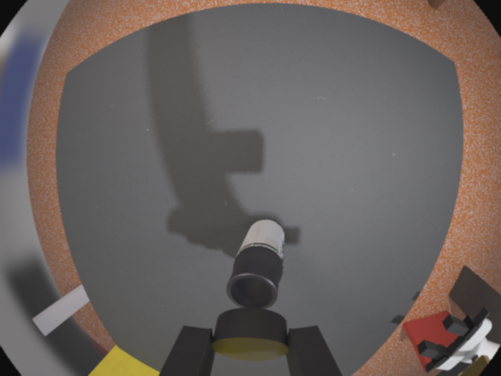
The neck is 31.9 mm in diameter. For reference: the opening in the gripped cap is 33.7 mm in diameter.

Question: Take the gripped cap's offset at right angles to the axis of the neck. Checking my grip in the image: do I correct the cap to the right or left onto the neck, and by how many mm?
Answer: Left, 5 mm

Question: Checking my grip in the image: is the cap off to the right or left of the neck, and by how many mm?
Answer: Right, 5 mm

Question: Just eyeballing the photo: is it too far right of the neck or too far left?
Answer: It's too far right.

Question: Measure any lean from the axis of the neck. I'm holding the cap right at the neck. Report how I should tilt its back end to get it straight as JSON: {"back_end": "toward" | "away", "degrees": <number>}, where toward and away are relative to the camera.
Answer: {"back_end": "toward", "degrees": 8.4}

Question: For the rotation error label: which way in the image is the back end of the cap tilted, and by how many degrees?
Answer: Right, 8.3°

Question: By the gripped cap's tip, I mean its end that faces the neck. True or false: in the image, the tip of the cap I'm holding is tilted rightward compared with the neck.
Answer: False

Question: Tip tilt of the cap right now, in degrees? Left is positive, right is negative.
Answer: +8.3°

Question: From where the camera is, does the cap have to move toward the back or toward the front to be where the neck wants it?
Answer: front
